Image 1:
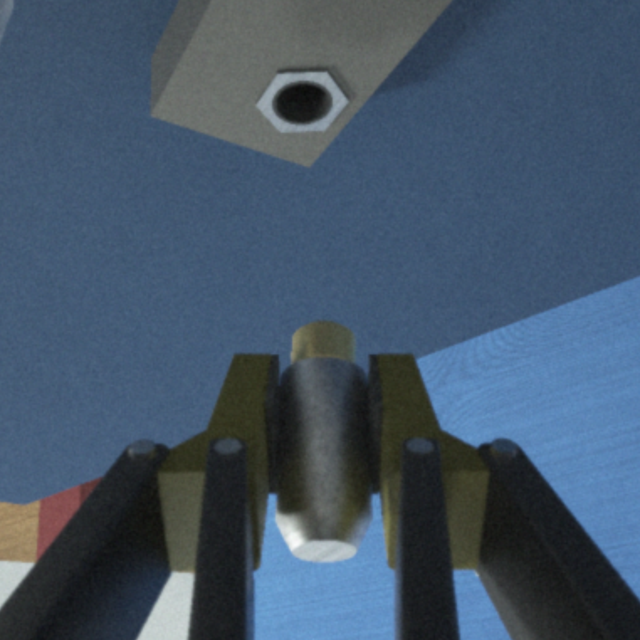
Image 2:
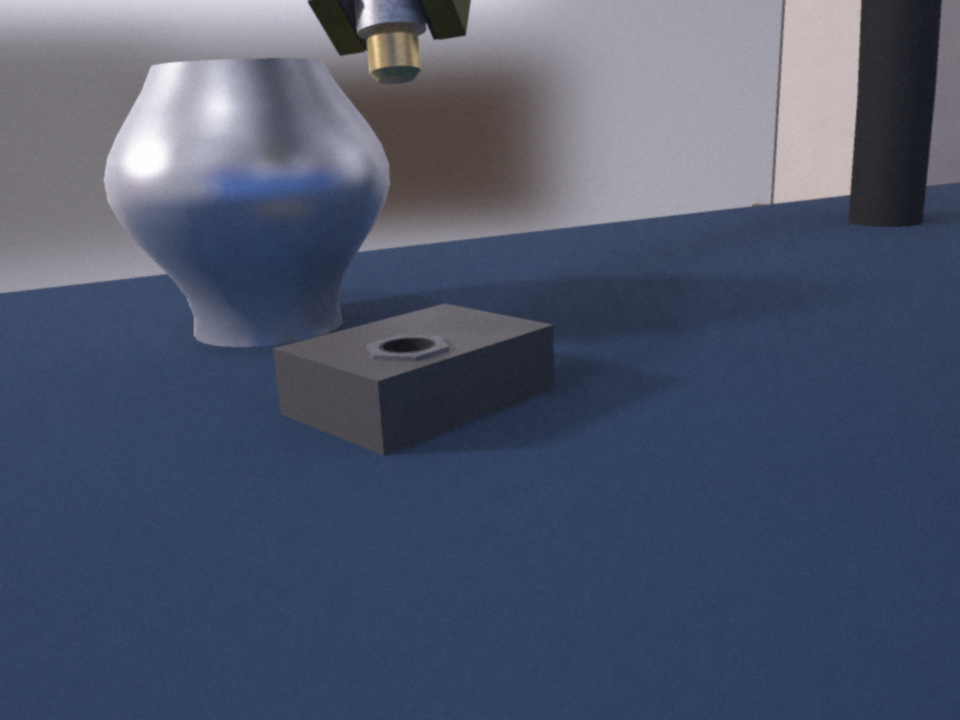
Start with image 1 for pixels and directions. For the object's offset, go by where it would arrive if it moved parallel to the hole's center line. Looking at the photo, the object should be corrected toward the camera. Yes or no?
No
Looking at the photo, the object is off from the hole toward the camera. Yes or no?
Yes
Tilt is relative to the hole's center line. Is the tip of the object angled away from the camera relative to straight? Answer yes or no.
yes
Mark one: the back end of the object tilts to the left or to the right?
left
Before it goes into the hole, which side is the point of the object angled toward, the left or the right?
It's angled toward the right.
